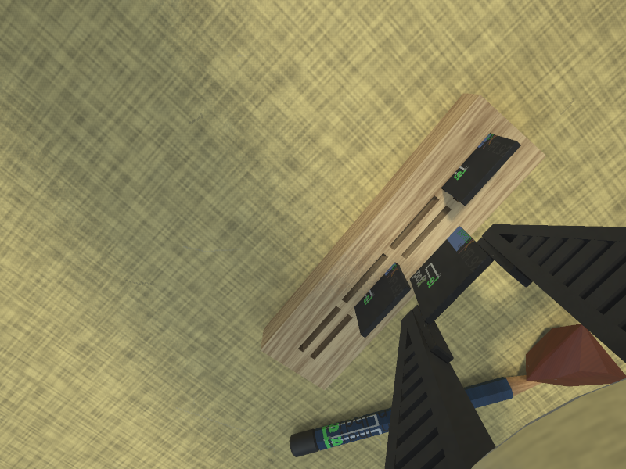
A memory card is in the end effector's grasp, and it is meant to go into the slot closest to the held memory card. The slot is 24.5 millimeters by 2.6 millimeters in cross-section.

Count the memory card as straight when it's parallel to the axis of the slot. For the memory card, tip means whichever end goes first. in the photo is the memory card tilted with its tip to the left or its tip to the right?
right
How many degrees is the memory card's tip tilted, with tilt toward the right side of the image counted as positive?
7°
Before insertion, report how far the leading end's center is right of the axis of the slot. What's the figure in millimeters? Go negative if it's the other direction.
-1
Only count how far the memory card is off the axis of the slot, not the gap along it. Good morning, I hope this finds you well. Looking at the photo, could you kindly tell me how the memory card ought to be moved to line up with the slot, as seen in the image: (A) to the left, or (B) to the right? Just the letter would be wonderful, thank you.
B
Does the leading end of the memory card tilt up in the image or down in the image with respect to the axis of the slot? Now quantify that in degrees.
5° down
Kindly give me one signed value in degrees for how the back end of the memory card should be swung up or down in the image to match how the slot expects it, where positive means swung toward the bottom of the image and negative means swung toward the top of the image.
+5°
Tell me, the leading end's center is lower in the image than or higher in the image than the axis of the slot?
lower
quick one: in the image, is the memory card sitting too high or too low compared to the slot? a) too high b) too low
b
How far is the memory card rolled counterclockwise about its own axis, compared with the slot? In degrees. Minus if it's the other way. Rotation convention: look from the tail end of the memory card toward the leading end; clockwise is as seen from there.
0
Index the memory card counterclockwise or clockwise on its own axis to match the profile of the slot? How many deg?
0°
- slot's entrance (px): (425, 232)
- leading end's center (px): (436, 254)
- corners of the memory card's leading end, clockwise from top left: (459, 225), (464, 229), (414, 282), (409, 278)
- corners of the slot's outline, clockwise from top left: (446, 205), (451, 209), (406, 259), (401, 255)
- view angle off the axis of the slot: 25°
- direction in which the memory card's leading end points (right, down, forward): [0.09, -0.26, 0.96]
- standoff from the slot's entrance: 17 mm
